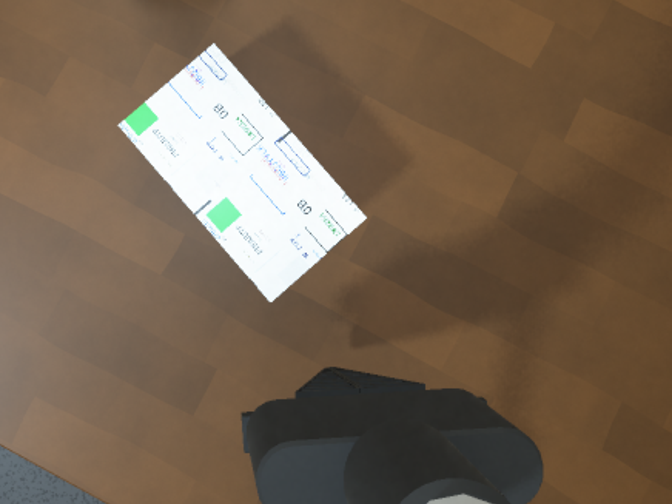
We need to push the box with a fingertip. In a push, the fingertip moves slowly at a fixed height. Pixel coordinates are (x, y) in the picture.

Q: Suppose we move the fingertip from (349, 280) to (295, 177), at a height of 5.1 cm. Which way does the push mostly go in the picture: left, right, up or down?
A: up

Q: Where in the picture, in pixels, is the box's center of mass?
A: (236, 172)

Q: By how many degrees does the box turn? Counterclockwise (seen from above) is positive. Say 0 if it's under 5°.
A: 16
